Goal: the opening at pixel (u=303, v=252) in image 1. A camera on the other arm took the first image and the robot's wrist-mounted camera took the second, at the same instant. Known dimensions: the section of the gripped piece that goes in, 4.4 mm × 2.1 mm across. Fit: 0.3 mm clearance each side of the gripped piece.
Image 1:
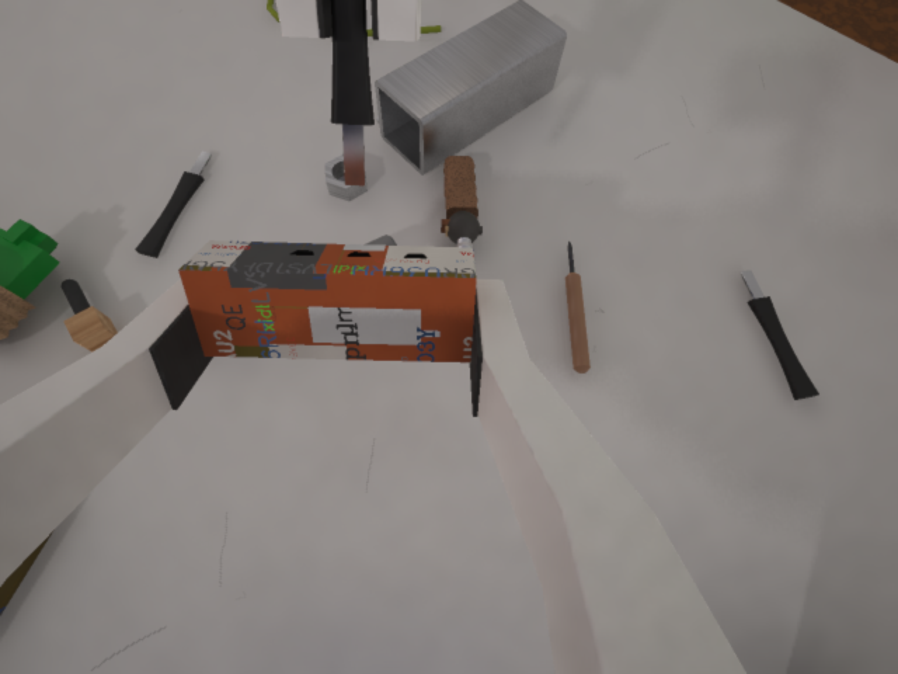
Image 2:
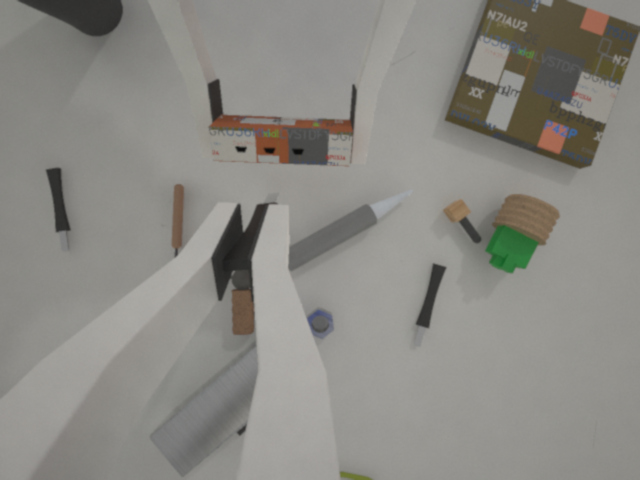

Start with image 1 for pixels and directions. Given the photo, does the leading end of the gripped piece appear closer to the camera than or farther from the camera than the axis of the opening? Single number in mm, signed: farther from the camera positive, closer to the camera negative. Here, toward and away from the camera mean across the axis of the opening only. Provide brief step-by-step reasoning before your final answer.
Image 1: tip at [355, 183], opening at [303, 252]
Image 2: tip at [274, 195], opening at [298, 151]
Let g be the gap along the axis, d the offset away from image 1's camera, and s the offset to the right in image 1
s ≈ 12.3 mm
In image 1 it looks 13.8 mm out along the axis: 0.92 g + 0.39 d - 0.02 s = 13.8
In image 2 it looks 19.0 mm out along the axis: 0.32 g + 0.85 d + 0.42 s = 19.0
Solving: g = 10.0 mm, d = 12.5 mm
Answer: +12.5

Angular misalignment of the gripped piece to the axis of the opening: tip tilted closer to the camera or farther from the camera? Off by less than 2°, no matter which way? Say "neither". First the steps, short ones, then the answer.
If it were straight, the gripped piece would be seen about 74° from end-on
It's seen about 69° from end-on
Its rear end leans 74 - 69 = 5° closer to the camera, so its tip points farther from the camera
Answer: farther

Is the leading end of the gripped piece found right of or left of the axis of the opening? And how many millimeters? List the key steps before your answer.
Tip at [355, 183], opening at [303, 252]
Gap along the axis ≈ 10.0 mm
Pushed straight in, it lands at [358, 227]
Its miss has a component of 57.5 px right
Scale that way ≈ 4.69 px/mm
Offset = 57.5 / 4.69 = 12.3 mm
Answer: 12.3 mm right

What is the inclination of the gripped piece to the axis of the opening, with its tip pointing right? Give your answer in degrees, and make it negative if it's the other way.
-2
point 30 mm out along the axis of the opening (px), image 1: [279, 89]
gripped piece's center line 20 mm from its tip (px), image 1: [351, 83]
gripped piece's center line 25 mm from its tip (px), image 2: [260, 221]
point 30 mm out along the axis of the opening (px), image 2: [291, 180]
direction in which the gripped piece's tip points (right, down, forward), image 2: [0.07, -0.47, 0.88]
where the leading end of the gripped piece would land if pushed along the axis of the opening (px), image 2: [277, 185]

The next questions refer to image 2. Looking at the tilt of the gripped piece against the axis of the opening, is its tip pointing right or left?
right

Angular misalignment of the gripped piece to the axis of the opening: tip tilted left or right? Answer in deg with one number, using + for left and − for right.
-4
